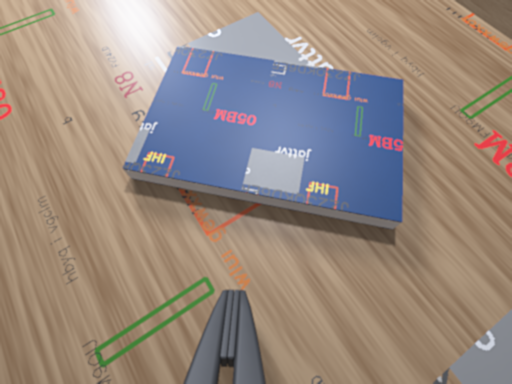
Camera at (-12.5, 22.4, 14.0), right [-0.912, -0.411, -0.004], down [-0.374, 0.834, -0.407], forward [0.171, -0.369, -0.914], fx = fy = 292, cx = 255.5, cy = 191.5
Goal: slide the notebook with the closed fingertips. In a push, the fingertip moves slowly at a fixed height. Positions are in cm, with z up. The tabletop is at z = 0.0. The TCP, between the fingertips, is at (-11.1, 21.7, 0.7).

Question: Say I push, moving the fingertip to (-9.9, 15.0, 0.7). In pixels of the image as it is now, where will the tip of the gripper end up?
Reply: (269, 158)

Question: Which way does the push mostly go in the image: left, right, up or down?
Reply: up

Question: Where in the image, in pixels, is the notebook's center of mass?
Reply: (272, 127)

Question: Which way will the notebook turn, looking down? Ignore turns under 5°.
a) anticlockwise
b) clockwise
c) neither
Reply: c
